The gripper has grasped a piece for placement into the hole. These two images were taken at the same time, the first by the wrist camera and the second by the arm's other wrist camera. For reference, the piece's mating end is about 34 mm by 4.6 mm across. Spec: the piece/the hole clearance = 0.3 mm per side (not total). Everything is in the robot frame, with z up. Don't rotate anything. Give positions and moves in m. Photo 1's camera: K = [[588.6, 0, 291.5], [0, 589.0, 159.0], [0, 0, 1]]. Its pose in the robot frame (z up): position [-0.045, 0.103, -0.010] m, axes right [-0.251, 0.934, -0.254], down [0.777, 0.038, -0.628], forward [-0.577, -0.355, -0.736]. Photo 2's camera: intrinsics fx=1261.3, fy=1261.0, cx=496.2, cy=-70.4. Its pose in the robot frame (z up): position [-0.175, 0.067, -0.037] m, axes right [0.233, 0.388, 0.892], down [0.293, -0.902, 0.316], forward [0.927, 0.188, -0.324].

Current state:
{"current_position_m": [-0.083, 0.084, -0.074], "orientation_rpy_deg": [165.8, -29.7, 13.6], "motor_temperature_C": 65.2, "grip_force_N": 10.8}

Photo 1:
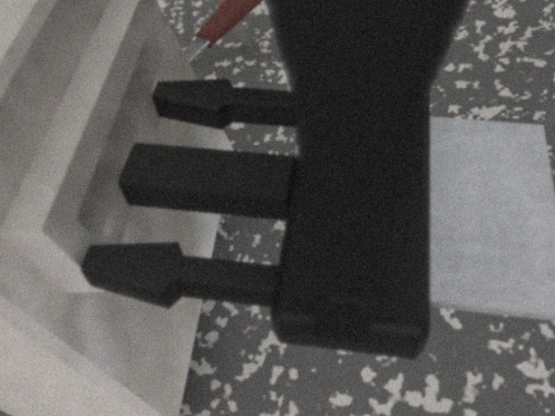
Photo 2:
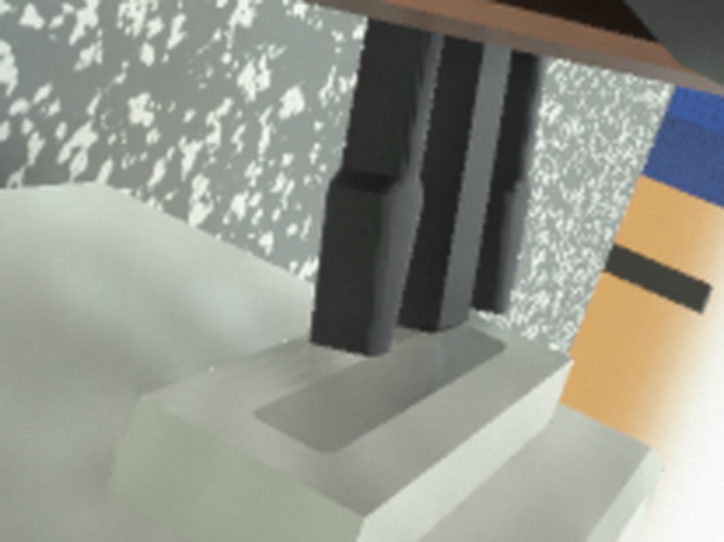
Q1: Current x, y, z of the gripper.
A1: [-0.083, 0.084, -0.074]

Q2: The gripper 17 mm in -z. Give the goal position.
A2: [-0.083, 0.084, -0.091]

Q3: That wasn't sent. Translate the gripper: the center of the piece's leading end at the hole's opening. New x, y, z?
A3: [-0.090, 0.081, -0.072]
